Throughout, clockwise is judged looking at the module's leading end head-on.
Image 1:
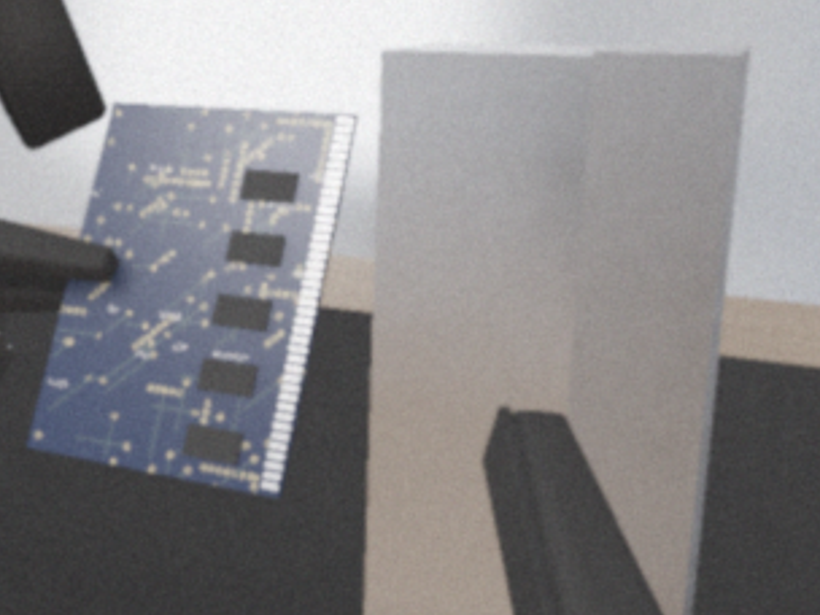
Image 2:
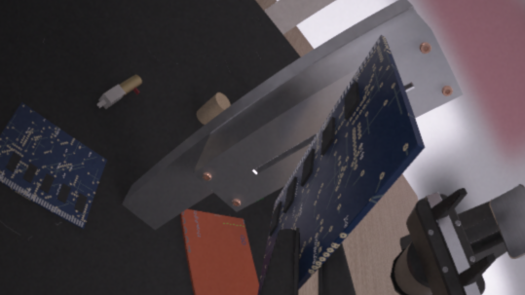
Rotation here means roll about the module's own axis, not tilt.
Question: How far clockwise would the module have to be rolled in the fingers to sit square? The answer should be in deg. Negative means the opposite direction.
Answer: +25
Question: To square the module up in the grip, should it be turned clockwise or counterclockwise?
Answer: clockwise
